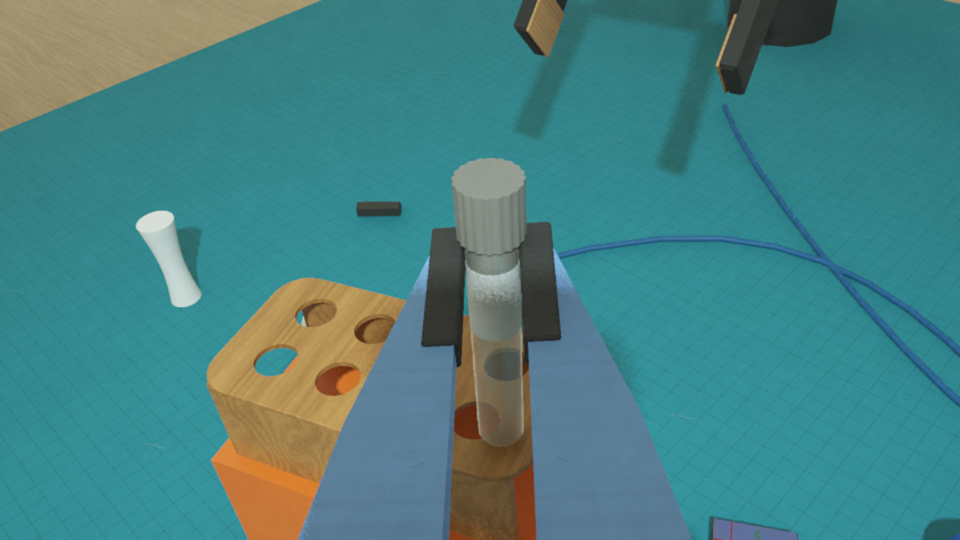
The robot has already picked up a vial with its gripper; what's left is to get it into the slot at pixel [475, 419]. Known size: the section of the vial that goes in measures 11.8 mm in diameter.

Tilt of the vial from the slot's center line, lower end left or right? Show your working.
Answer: Lower end at x=501, y=430
50 mm back along its center line: x=493, y=286
If it were straight, that would be at x=486, y=284
The difference has a component of 7.2 px right
At about 4.53 px/mm, that's 7.2 / 4.53 = 1.6 mm
Its rear end leans asin(1.6 / 50) = 2° that way, so its lower end points left
Answer: Left
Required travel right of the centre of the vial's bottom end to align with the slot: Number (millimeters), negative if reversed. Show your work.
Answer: Lower end at x=501, y=430, slot at x=475, y=419
Gap along the axis ≈ 3.1 mm
Pushed straight in, it lands at x=501, y=437
Its miss has a component of 24.4 px right
Scale that way ≈ 3.77 px/mm
Offset = 24.4 / 3.77 = 6.5 mm
Answer: -6.5
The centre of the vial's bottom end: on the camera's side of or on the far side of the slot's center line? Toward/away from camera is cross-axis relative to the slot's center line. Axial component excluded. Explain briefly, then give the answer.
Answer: Lower end at x=501, y=430, slot at x=475, y=419
Gap along the axis ≈ 3.1 mm
Pushed straight in, it lands at x=501, y=437
Its miss has a component of 21.0 px towards the camera
Scale that way ≈ 2.96 px/mm
Offset = 21.0 / 2.96 = 7.1 mm
Answer: Camera's side
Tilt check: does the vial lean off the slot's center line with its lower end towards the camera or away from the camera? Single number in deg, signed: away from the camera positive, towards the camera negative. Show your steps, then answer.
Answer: If it were straight, the vial would be seen about 39° from end-on
It's seen about 39° from end-on
Its rear end leans 39 - 39 = 0°
Answer: 0
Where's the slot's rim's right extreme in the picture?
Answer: x=499, y=416
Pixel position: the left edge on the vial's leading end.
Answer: x=480, y=432
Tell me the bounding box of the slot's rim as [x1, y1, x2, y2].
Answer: [450, 401, 499, 439]
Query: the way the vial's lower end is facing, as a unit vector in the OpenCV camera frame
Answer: [0.05, 0.76, 0.65]
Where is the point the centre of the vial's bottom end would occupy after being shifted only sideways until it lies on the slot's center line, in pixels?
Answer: x=474, y=412
